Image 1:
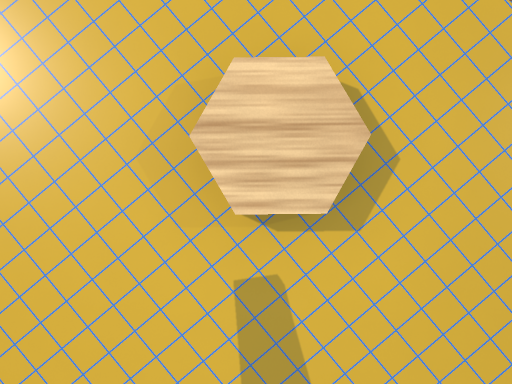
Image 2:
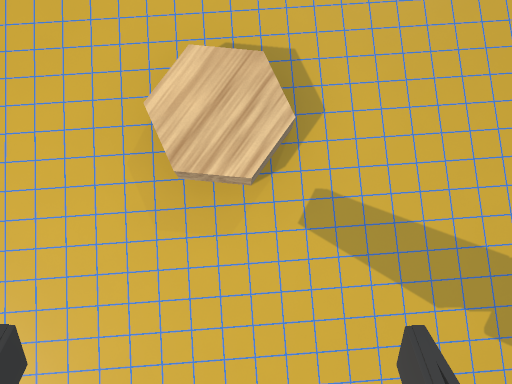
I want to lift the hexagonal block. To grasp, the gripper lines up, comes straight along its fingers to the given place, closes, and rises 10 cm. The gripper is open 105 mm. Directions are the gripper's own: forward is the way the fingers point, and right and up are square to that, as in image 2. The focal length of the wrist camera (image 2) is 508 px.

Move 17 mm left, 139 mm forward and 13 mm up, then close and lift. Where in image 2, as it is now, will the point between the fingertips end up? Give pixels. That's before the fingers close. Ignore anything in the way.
(194, 110)

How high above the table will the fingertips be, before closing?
14 mm

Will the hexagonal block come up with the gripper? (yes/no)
yes
